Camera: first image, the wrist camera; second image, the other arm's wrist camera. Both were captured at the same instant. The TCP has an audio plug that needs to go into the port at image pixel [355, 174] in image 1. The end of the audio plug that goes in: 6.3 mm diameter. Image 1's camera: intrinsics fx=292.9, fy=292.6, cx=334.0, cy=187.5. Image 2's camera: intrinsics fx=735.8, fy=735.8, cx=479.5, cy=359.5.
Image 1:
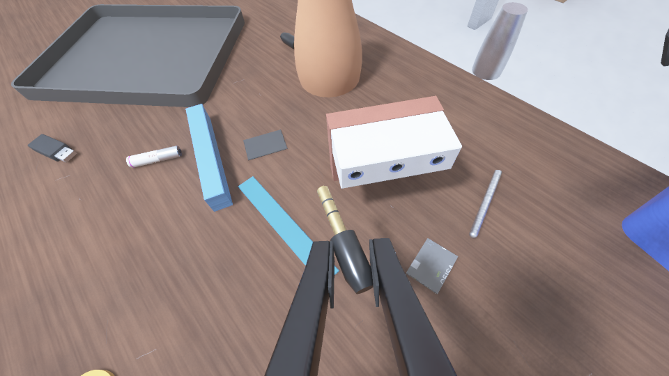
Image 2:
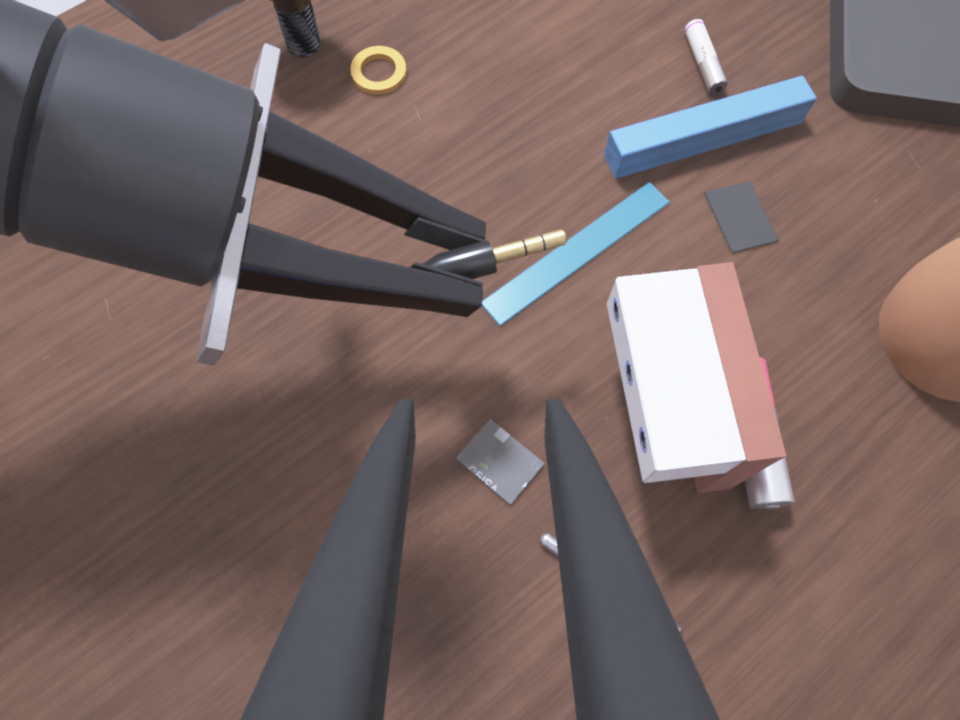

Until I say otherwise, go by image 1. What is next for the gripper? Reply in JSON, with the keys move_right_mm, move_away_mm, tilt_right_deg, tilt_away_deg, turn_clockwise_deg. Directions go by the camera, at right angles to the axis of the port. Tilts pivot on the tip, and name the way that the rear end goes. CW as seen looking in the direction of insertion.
{"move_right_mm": 21.1, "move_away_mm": 24.8, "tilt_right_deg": -10, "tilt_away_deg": -1, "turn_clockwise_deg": 0}

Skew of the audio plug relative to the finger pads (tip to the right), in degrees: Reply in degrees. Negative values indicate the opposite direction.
-20
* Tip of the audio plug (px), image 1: [321, 188]
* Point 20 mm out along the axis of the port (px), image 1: [363, 201]
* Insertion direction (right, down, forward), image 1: [-0.18, -0.83, 0.53]
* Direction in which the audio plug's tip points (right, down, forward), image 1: [-0.35, -0.79, 0.51]
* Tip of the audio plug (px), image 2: [565, 236]
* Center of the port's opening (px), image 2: [616, 309]
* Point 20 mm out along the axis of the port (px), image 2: [567, 315]
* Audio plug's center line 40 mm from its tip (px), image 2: [466, 263]
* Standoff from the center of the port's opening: 20 mm
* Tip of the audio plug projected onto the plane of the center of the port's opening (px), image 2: [615, 231]
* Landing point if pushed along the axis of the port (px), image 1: [316, 159]
